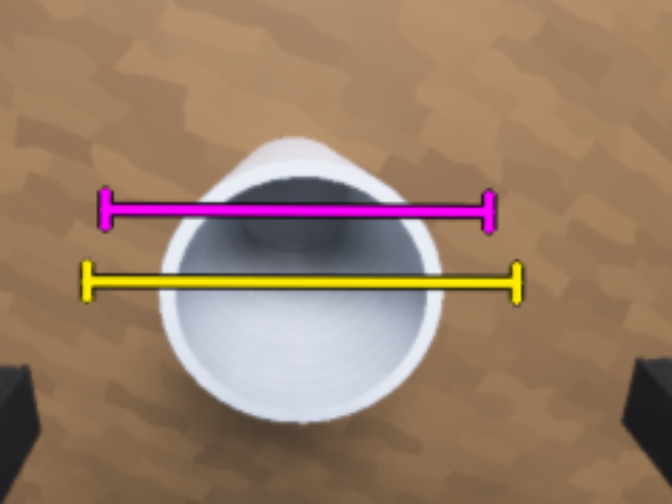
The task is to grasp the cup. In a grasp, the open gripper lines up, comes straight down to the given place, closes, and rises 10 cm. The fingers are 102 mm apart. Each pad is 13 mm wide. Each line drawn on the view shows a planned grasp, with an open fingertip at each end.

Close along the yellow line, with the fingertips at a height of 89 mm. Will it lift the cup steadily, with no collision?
Yes.
